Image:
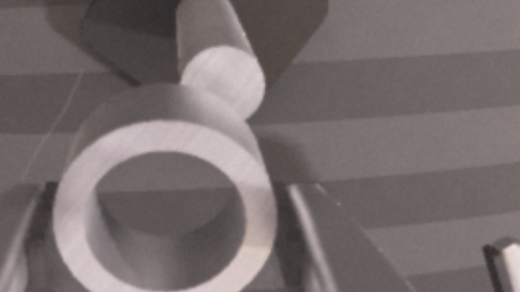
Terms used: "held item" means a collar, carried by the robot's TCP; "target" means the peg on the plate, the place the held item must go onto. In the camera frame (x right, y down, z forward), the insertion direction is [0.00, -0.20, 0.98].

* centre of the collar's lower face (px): x=164, y=174
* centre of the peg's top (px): x=222, y=87
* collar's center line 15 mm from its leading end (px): x=165, y=213
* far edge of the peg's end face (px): x=226, y=126
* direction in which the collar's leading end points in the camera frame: [0.00, -0.19, 0.98]
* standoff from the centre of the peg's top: 0.0076 m
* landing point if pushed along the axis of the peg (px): x=164, y=158
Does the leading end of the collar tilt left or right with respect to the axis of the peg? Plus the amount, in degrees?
left, 0.2°
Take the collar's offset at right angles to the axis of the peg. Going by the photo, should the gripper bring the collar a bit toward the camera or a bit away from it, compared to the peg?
A bit toward the camera, 12.8 mm.
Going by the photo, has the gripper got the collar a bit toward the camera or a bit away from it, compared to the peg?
A bit away from the camera, 12.8 mm.
